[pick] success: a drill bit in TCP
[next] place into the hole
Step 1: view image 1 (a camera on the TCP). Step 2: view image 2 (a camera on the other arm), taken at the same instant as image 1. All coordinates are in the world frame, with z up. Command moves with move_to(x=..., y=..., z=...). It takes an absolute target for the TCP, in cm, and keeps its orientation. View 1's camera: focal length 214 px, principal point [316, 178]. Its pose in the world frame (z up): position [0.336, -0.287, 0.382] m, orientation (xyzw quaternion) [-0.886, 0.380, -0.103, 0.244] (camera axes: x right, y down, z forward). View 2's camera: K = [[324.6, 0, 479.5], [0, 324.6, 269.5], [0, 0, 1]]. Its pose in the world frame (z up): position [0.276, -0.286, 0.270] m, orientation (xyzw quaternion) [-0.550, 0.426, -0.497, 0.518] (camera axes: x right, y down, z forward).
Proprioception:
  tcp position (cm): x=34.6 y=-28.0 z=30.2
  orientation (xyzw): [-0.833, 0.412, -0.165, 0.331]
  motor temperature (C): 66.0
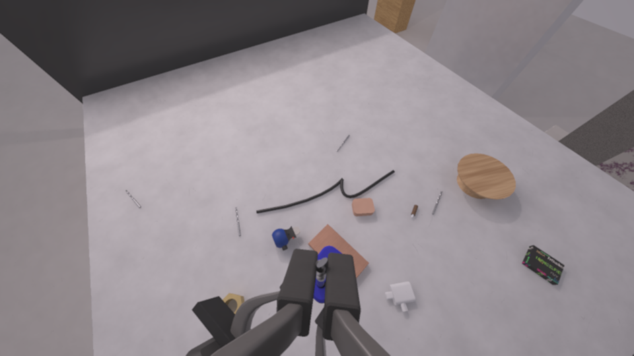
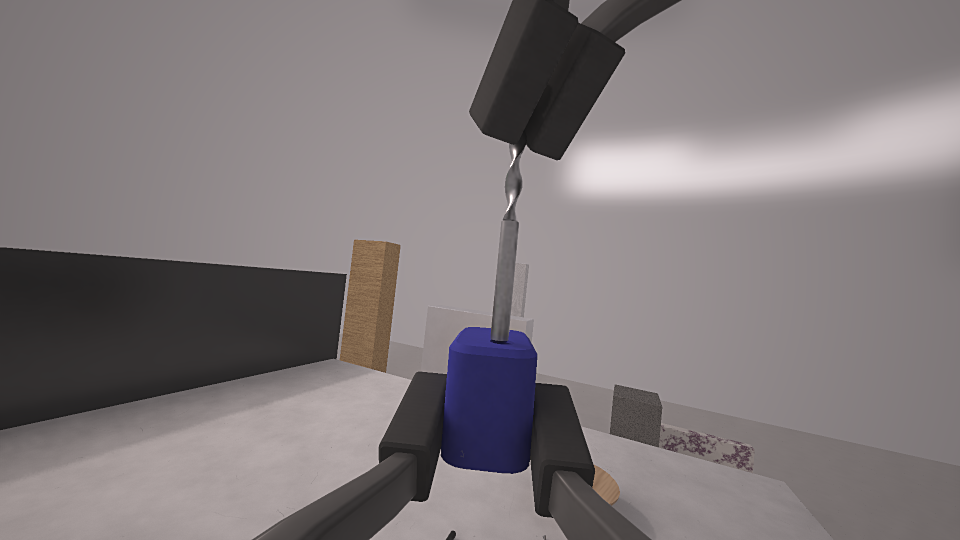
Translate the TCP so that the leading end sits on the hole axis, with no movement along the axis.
move_to(x=34.6, y=-28.1, z=30.2)
